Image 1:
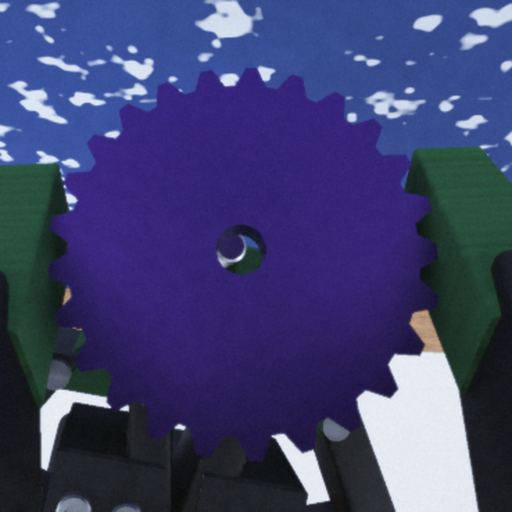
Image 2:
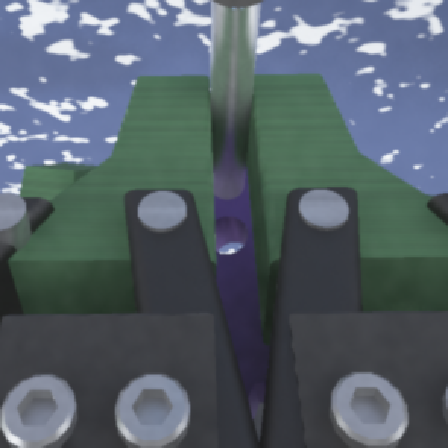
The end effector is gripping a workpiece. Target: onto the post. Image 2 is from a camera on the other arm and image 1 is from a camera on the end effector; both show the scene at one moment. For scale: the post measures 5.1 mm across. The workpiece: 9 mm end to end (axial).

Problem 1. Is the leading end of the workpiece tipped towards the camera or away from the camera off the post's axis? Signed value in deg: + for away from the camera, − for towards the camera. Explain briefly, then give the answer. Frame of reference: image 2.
Leading end at [227, 234]
10 mm back along its center line: [234, 263]
If it were straight, that would be at [225, 262]
The difference has a component of 0.8 px towards the camera
At about 5.73 px/mm, that's 0.8 / 5.73 = 0.1 mm
Its tail end leans asin(0.1 / 10) = 1° that way, so its leading end points away from the camera
Answer: 1
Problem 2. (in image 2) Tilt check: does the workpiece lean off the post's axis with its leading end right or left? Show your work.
Leading end at [227, 234]
10 mm back along its center line: [234, 263]
If it were straight, that would be at [225, 262]
The difference has a component of 9.4 px right
At about 6.11 px/mm, that's 9.4 / 6.11 = 1.5 mm
Its tail end leans asin(1.5 / 10) = 9° that way, so its leading end points left
Answer: left
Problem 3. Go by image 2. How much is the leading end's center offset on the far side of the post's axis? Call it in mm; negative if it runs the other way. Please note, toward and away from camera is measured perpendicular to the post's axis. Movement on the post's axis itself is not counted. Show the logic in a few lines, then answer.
Image 2: leading end at [227, 234], post at [226, 185]
Image 1: leading end at [238, 257], post at [230, 245]
Let g be the gap along the axis, d the offset away from image 2's camera, and s the offset to the right in image 2
s ≈ 0.5 mm
In image 2 it looks 7.3 mm out along the axis: 0.52 g - 0.86 d = 7.3
In image 1 it looks 0.0 mm out along the axis: 0.23 g + 0.63 d - 0.74 s = 0.0
Solving: g = 9.4 mm, d = -2.8 mm
Answer: -2.8
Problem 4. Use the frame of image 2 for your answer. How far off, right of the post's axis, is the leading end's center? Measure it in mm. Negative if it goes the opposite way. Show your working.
Leading end at [227, 234], post at [226, 185]
Gap along the axis ≈ 9.4 mm
Pushed straight on, it lands at [229, 203]
Its miss has a component of 3.6 px right
Scale that way ≈ 7.0 px/mm
Offset = 3.6 / 7.0 = 0.5 mm
Answer: 0.5
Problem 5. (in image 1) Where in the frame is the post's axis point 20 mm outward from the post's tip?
[261, 225]
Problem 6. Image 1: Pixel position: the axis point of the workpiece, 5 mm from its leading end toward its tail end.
[240, 252]
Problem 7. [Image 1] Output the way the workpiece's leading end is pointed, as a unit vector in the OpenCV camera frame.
[0.04, 0.24, 0.97]
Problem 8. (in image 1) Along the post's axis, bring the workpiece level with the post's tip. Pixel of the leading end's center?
[226, 264]
